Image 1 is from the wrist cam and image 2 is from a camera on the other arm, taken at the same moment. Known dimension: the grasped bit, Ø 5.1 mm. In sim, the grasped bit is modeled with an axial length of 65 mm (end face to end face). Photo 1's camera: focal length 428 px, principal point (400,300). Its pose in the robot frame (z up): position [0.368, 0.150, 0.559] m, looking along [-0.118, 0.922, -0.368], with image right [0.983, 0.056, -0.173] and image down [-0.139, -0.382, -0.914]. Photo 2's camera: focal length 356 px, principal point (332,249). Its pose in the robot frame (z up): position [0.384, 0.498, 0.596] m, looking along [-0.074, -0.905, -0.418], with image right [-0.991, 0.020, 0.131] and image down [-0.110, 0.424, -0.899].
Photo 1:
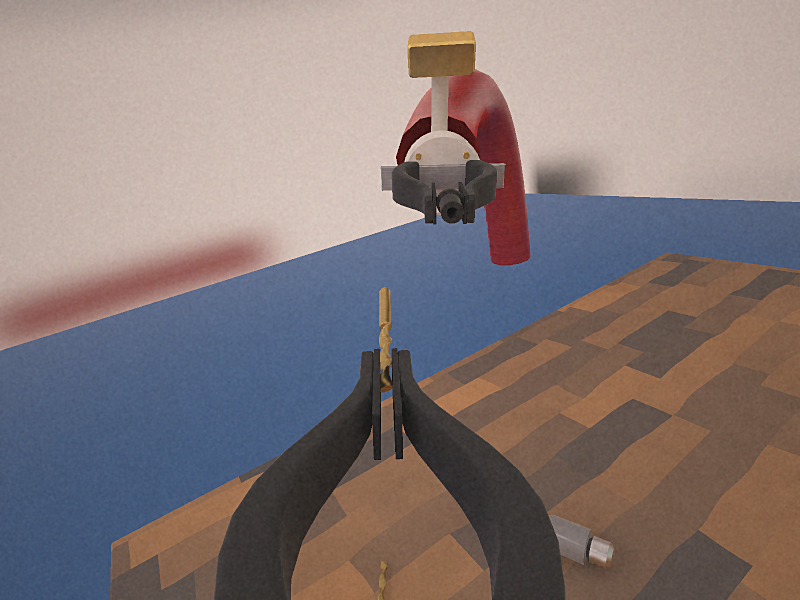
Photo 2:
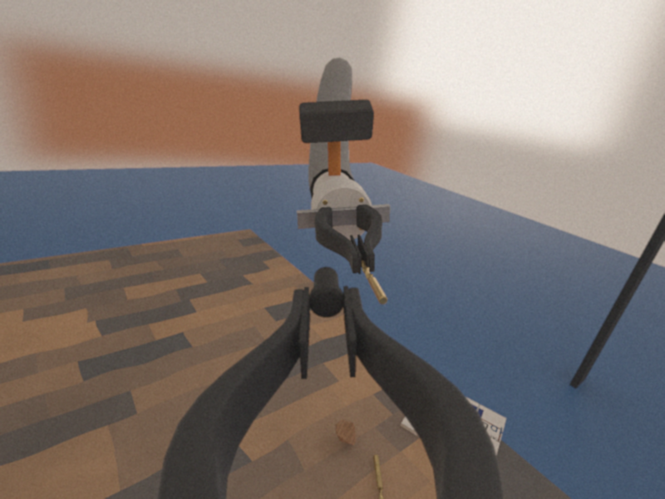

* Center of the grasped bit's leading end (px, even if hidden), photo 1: (385,291)
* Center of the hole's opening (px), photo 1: (452,212)
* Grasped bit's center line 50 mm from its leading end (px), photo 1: (385,359)
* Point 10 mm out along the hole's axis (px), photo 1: (453,218)
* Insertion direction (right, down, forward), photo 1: [0.05, -0.44, 0.90]
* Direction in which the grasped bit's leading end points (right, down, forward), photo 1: [-0.04, -0.50, 0.87]
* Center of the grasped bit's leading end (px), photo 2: (383,300)
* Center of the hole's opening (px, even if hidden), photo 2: (325,277)
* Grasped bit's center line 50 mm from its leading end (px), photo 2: (365,269)
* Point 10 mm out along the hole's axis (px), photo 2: (325,268)
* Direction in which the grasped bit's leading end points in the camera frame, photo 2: [0.11, 0.30, -0.95]
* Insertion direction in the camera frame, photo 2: [0.03, 0.37, -0.93]
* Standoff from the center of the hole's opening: 27.5 mm
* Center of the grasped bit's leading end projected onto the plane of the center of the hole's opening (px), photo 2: (392,329)
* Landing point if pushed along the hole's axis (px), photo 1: (389,269)
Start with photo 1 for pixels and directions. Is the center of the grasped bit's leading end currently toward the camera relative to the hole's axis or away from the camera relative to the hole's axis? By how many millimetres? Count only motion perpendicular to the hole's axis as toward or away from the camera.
Away, 29.7 mm
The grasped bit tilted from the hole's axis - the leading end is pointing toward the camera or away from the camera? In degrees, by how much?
Toward, 4 deg
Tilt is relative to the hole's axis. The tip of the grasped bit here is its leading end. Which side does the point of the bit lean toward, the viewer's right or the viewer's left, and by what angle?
The viewer's left, 5°
